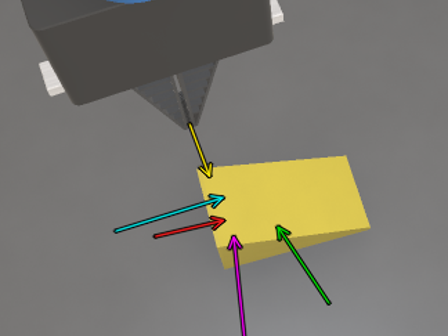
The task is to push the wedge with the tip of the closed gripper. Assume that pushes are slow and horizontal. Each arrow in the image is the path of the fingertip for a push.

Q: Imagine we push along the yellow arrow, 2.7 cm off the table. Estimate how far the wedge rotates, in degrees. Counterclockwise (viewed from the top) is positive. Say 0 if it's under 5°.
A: 6
